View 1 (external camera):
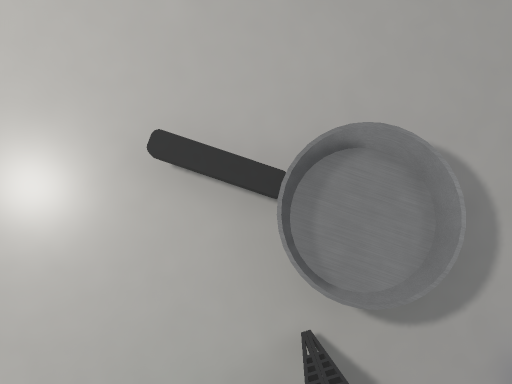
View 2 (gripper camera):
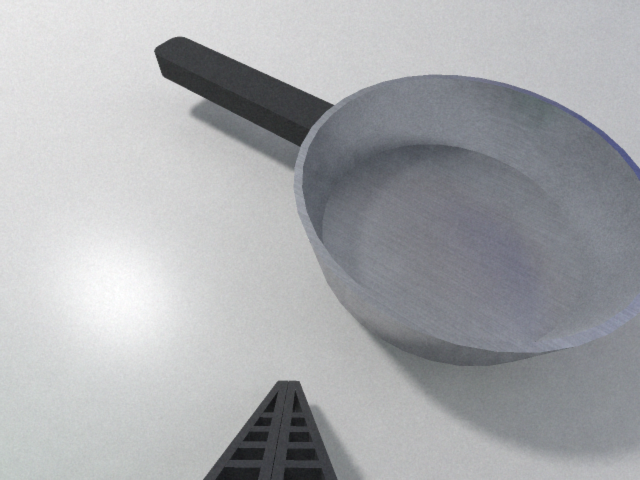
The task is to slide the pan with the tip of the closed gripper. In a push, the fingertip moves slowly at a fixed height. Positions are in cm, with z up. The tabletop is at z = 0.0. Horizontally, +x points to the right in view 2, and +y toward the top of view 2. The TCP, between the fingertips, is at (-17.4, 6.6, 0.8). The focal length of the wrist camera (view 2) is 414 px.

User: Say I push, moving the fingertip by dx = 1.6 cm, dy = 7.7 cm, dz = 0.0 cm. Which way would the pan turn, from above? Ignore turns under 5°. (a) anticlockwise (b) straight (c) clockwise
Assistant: c
